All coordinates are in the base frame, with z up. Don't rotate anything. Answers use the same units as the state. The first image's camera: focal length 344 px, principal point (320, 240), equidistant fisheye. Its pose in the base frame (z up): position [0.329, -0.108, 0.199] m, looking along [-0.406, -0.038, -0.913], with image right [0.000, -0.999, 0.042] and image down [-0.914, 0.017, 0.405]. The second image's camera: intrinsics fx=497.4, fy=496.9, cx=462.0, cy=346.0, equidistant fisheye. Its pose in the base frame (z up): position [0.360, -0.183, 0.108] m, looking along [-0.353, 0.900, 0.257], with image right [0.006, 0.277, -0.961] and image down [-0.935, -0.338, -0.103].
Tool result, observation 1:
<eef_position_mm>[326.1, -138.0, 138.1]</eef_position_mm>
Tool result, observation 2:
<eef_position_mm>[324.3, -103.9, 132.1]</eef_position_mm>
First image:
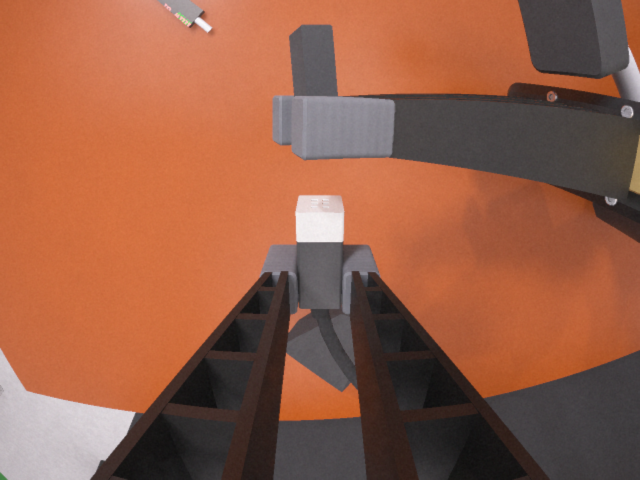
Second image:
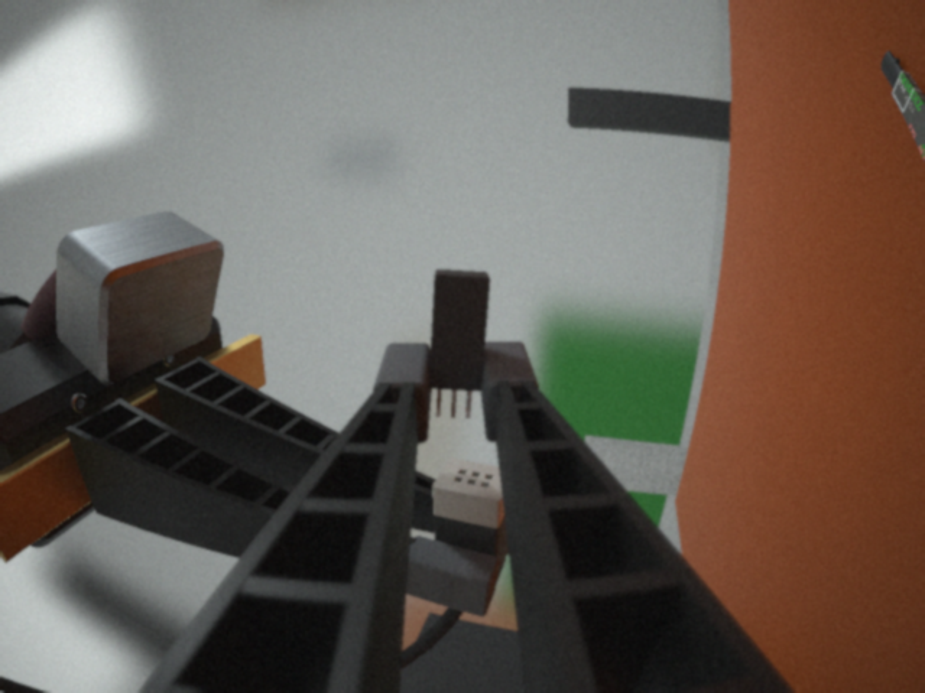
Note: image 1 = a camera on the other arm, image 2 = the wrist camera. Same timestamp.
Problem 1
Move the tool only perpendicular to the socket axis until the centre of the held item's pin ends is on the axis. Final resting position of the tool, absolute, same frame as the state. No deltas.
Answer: [324.3, -104.2, 128.0]
